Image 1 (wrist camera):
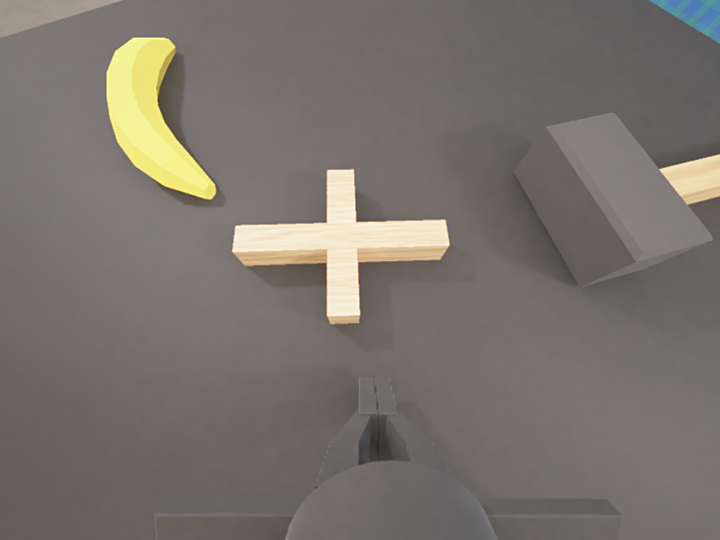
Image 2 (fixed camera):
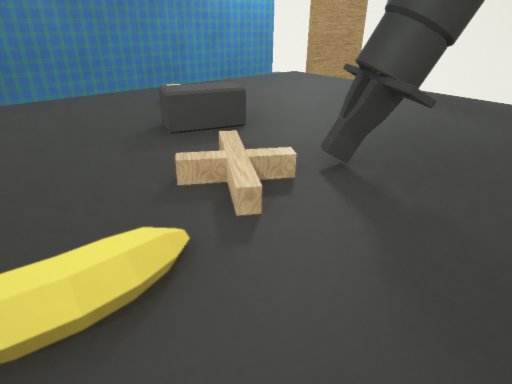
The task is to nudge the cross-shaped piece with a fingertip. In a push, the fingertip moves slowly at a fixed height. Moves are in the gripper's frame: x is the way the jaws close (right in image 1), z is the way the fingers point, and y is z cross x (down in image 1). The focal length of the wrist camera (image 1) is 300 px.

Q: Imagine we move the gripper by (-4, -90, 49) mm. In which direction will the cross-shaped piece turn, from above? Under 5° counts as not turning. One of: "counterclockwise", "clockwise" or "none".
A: counterclockwise

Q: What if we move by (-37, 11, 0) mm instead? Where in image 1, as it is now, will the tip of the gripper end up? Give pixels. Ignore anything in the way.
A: (304, 418)

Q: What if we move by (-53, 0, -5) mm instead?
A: (269, 404)

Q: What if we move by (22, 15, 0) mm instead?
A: (413, 426)

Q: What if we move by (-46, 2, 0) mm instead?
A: (285, 403)
